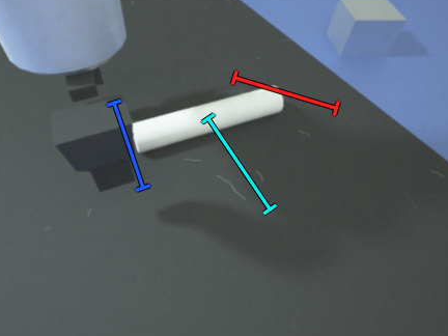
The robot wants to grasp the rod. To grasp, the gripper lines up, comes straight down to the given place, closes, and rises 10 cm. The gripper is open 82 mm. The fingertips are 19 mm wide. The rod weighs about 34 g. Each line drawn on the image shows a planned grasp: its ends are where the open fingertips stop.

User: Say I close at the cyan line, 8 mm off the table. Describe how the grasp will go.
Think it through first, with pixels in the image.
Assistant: Open fingertips: [208, 118] and [269, 209]
Way in: a finger hits the rod at [196, 109].
Answer: A finger hits the rod on the way in.
